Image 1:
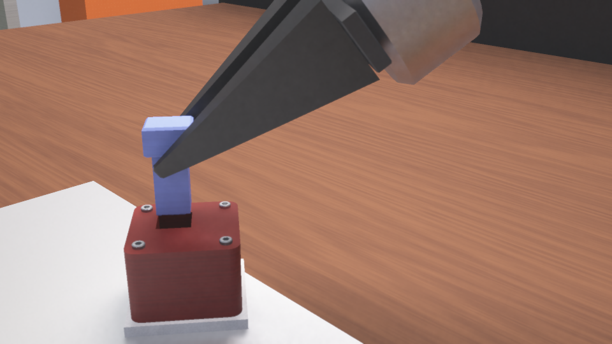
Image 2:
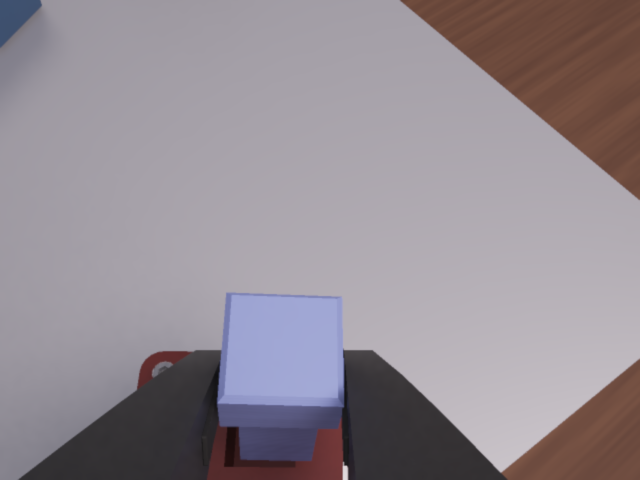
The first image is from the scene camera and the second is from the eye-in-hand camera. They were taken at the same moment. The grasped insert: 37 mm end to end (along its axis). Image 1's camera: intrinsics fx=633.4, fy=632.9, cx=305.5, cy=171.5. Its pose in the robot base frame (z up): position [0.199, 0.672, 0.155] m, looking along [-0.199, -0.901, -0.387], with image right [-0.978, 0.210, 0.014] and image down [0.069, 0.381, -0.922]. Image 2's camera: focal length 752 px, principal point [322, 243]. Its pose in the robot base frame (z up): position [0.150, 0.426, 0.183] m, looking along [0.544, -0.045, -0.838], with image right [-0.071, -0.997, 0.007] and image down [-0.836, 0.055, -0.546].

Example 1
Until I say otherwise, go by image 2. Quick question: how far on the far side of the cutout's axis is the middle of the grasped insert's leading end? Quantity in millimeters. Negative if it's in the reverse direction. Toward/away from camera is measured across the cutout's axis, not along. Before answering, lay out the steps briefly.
Image 2: tip at [277, 426], cutout at [261, 432]
Image 1: tip at [174, 208], cutout at [174, 220]
Let g be the gap along the axis, d the offset away from image 2's camera, and s the offset to the right in image 2
s ≈ 3.2 mm
In image 2 it looks 0.4 mm out along the axis: 0.33 g + 0.94 d - 0.03 s = 0.4
In image 1 it looks 4.7 mm out along the axis: 0.89 g - 0.05 d + 0.45 s = 4.7
Solving: g = 3.6 mm, d = -0.7 mm
So: -0.7
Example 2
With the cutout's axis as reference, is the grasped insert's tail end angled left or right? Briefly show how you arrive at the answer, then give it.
Tip at [277, 426]
30 mm back along its center line: [281, 363]
If it were straight, that would be at [269, 364]
The difference has a component of 12.3 px right
At about 6.14 px/mm, that's 12.3 / 6.14 = 2.0 mm
Its tail end leans asin(2.0 / 30) = 4° that way, so its tip points left
So: Right
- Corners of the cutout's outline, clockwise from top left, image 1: [158, 213], [192, 212], [191, 227], [155, 229]
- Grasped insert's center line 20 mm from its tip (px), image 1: [171, 163]
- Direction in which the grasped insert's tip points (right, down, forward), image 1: [0.00, 0.95, 0.32]
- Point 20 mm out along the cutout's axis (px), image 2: [254, 394]
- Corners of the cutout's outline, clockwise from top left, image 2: [229, 398], [297, 399], [295, 467], [223, 466]
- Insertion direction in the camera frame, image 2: [-0.01, 0.55, 0.84]
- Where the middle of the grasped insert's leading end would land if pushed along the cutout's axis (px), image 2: [277, 433]
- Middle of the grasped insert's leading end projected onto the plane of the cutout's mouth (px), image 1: [175, 216]
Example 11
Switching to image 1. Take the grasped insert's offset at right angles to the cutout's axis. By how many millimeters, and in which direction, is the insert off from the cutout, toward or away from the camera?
3.2 mm away from the camera
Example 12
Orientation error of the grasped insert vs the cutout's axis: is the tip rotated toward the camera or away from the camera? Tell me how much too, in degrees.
Toward, 4°
